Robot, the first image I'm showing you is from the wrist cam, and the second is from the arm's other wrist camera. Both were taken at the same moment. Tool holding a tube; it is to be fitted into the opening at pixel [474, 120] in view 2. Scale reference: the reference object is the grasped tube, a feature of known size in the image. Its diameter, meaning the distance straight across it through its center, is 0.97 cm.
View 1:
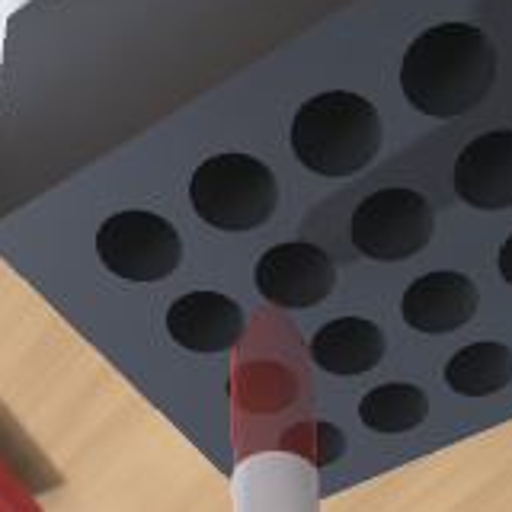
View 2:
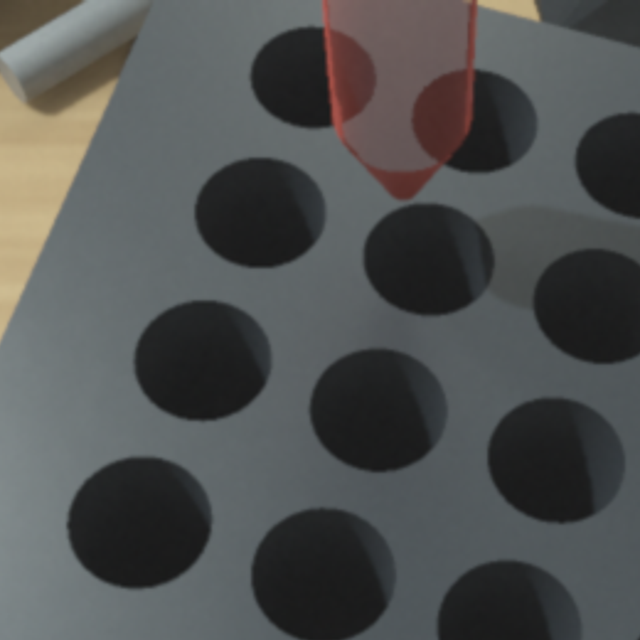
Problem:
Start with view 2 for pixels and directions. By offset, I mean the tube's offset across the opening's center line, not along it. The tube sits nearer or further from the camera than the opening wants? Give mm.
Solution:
Nearer, 11.5 mm.
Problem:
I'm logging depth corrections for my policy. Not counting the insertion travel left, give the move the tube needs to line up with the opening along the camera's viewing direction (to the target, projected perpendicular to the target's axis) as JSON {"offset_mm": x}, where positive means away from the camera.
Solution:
{"offset_mm": 11.5}
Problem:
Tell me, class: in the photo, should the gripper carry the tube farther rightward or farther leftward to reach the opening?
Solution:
It should carry it farther rightward.
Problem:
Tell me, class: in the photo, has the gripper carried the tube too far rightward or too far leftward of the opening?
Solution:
It has carried it too far leftward.
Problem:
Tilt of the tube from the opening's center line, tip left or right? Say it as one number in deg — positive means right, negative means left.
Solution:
3
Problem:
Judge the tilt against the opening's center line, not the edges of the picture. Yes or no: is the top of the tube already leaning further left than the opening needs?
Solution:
yes
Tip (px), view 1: (270, 306)
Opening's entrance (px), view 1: (233, 193)
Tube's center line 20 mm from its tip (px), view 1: (274, 431)
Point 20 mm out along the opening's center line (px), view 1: (237, 311)
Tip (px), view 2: (403, 187)
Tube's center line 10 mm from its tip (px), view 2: (401, 100)
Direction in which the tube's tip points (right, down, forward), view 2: [0.00, 0.31, 0.95]
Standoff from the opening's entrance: 5.6 mm
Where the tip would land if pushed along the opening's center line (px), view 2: (400, 230)
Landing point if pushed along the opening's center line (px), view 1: (268, 276)
